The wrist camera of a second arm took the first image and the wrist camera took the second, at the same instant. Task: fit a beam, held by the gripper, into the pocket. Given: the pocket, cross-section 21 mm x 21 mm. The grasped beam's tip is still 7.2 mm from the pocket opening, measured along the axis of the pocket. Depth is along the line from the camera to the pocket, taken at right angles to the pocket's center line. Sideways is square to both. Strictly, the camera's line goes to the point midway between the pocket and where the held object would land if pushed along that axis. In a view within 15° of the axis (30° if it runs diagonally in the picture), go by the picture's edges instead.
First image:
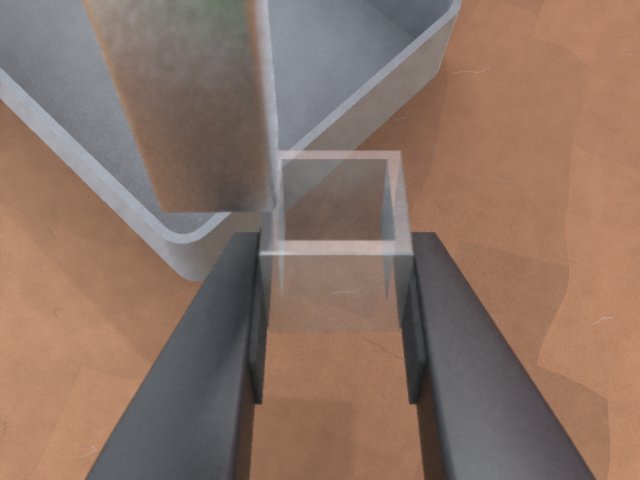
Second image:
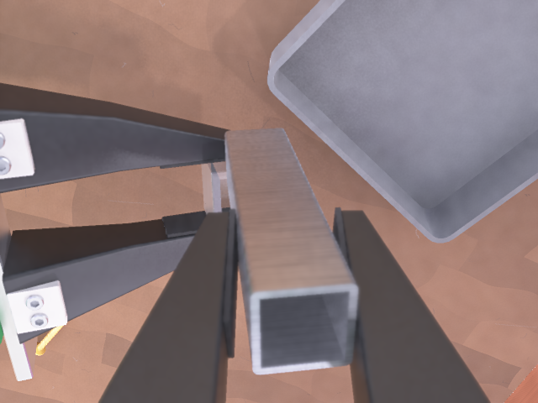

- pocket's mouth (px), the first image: [335, 197]
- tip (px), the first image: [221, 166]
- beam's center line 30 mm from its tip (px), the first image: [192, 30]
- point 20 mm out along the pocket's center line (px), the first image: [337, 112]
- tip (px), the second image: [255, 157]
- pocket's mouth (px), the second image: [249, 202]
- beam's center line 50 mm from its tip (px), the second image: [276, 231]
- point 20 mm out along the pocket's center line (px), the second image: [263, 228]
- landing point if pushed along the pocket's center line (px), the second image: [250, 149]
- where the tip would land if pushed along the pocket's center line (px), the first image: [226, 194]

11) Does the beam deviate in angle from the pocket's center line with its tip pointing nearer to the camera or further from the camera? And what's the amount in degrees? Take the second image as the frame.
further, 4°

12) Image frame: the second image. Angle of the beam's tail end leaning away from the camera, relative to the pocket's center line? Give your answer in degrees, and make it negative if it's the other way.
-4

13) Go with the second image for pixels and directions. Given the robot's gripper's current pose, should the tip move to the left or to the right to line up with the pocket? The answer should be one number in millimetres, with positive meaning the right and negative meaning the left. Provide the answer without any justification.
-10

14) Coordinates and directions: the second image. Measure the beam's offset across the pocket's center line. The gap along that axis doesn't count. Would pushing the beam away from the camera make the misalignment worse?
No

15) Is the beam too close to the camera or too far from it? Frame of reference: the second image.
Too close

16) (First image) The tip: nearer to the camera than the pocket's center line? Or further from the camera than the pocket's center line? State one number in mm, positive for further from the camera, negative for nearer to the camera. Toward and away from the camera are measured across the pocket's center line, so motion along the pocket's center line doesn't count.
3

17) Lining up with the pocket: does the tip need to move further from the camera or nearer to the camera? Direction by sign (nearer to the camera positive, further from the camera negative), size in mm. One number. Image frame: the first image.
3
